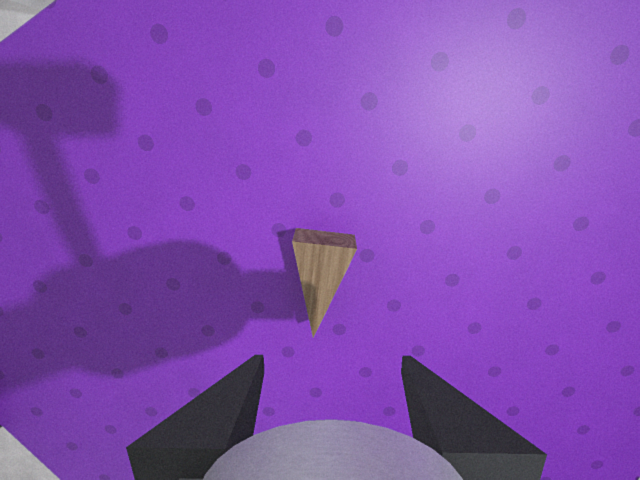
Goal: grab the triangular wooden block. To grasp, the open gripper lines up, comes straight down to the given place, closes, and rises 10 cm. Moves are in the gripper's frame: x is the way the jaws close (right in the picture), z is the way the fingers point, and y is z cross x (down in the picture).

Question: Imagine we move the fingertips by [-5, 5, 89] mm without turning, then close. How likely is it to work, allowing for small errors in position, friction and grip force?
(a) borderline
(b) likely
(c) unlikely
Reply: a

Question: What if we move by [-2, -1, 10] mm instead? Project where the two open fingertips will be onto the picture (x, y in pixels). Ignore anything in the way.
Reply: [263, 346] and [393, 347]

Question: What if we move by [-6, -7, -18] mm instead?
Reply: [240, 379] and [395, 381]

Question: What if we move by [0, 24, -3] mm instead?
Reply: [266, 408] and [399, 410]

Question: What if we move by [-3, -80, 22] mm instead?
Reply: [253, 174] and [397, 173]

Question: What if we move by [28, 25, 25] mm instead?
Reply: [327, 371] and [443, 372]

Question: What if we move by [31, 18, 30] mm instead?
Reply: [334, 353] and [449, 354]

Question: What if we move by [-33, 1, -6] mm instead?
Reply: [186, 372] and [326, 373]

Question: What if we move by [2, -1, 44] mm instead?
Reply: [280, 309] and [390, 309]
